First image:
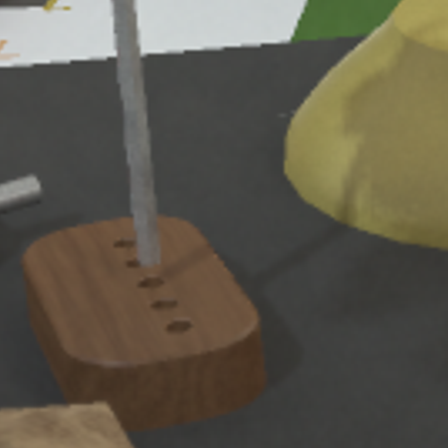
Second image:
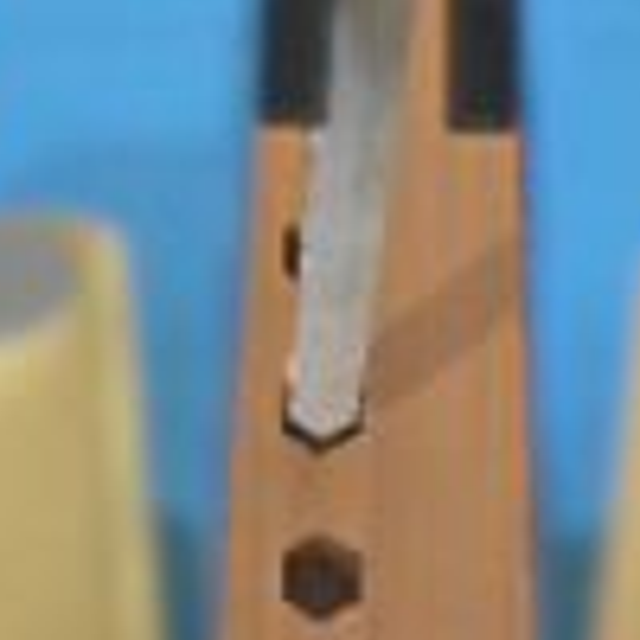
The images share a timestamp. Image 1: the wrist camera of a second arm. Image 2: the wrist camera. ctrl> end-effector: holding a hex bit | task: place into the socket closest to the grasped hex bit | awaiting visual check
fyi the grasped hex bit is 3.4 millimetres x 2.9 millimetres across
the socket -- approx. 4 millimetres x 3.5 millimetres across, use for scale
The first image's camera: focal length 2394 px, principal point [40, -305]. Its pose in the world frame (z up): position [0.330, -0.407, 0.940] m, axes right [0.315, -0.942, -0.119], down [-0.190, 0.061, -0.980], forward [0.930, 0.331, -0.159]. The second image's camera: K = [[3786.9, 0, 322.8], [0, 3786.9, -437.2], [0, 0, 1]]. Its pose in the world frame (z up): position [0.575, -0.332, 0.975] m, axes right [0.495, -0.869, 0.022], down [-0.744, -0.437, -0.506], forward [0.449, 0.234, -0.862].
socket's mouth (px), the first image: [151, 282]
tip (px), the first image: [149, 262]
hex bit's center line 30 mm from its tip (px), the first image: [128, 51]
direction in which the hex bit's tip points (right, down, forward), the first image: [0.10, 0.98, 0.18]
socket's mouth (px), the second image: [321, 409]
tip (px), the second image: [322, 401]
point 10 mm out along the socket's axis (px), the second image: [326, 336]
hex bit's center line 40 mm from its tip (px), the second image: [362, 69]
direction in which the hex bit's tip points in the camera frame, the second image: [-0.03, 0.49, 0.87]
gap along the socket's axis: 3.2 mm
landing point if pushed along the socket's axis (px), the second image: [321, 423]
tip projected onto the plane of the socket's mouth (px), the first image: [152, 284]

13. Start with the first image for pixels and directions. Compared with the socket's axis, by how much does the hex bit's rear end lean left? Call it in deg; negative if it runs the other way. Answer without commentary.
-1

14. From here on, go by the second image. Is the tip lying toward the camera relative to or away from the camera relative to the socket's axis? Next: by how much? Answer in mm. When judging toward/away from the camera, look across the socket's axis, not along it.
toward, 0.7 mm

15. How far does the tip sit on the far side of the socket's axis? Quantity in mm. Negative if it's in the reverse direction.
-0.7

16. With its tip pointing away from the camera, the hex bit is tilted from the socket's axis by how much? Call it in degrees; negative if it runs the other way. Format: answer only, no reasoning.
1
